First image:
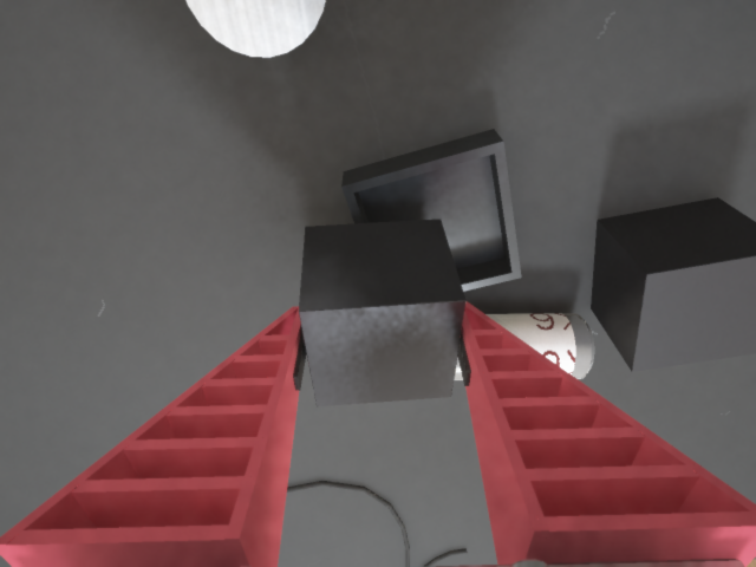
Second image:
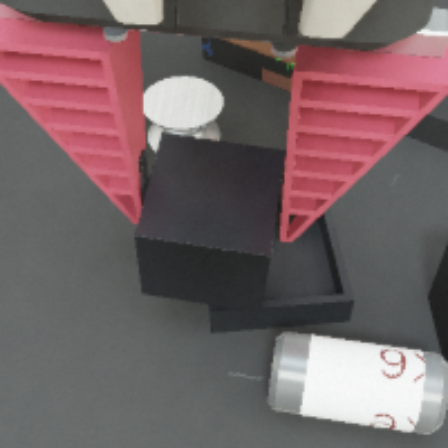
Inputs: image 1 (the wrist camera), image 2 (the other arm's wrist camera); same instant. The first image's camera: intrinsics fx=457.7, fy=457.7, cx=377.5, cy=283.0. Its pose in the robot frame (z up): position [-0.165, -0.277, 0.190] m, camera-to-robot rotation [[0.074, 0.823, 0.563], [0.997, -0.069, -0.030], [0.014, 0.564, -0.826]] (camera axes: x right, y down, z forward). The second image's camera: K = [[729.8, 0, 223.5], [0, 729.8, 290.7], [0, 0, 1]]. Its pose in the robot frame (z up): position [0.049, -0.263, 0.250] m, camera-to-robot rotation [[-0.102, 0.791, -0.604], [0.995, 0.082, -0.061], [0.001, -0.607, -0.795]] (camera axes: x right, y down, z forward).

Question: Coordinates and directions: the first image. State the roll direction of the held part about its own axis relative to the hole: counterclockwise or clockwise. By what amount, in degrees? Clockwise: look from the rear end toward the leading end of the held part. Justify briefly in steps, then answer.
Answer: Across its leading end, its midline runs from (312, 277) to (436, 270)
Matched to the hole, that would run from (316, 289) to (435, 258)
So it's rolled about 15° clockwise
=> clockwise, 15 deg
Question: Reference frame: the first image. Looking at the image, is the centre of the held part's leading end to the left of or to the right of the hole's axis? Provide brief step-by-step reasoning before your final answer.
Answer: Leading end at (374, 273), hole at (437, 235)
Gap along the axis ≈ 5.9 mm
Pushed straight in, it lands at (374, 262)
Its miss has a component of 65.7 px left
Scale that way ≈ 3.44 px/mm
Offset = 65.7 / 3.44 = 19.1 mm
=> left
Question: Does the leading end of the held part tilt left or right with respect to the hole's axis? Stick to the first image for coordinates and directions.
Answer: left
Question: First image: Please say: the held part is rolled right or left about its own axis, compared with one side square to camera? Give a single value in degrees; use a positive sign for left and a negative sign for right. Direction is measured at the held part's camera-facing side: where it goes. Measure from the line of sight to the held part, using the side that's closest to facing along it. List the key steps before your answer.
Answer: Across its leading end, its midline runs from (312, 277) to (436, 270)
Square to the camera, that would run from (313, 280) to (436, 267)
So it's rolled about 3° right
=> -3
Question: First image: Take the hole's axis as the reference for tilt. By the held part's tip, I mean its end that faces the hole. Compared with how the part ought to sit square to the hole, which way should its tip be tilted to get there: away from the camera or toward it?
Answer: Away from the camera
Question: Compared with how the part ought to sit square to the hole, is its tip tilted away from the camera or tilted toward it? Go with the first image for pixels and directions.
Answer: Toward it
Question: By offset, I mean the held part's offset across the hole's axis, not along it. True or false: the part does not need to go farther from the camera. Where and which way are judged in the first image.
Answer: True
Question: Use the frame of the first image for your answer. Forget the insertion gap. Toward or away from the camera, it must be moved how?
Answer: Toward the camera
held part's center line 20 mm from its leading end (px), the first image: (380, 325)
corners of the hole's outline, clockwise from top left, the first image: (353, 192), (494, 153), (512, 272), (390, 301)
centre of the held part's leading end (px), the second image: (211, 253)
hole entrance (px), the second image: (272, 251)
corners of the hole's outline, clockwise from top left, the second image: (207, 211), (321, 203), (344, 294), (218, 304)
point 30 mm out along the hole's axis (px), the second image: (278, 182)
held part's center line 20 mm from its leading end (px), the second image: (212, 214)
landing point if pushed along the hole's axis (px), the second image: (211, 265)
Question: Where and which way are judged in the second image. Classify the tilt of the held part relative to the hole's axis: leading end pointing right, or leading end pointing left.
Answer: left
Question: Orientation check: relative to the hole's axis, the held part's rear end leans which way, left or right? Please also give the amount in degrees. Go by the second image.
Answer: right, 2 deg
